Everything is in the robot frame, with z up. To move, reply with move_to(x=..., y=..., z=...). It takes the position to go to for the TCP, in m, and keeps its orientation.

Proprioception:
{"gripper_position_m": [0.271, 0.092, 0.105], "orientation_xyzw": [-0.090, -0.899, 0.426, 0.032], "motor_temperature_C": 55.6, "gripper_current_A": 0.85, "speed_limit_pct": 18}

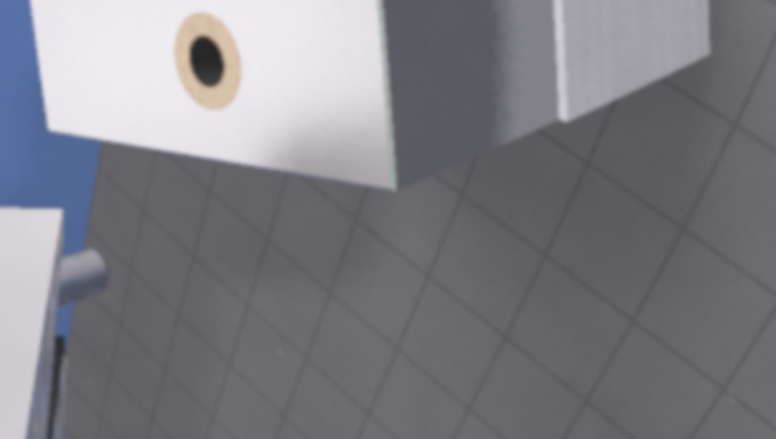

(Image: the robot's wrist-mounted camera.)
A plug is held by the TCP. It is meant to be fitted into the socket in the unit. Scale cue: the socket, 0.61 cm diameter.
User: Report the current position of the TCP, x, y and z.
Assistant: [0.271, 0.092, 0.105]
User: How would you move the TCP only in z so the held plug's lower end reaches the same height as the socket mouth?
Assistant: move_to(x=0.271, y=0.092, z=0.095)
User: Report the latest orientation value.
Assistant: [-0.090, -0.899, 0.426, 0.032]
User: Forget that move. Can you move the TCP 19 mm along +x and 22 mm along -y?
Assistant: move_to(x=0.290, y=0.070, z=0.105)
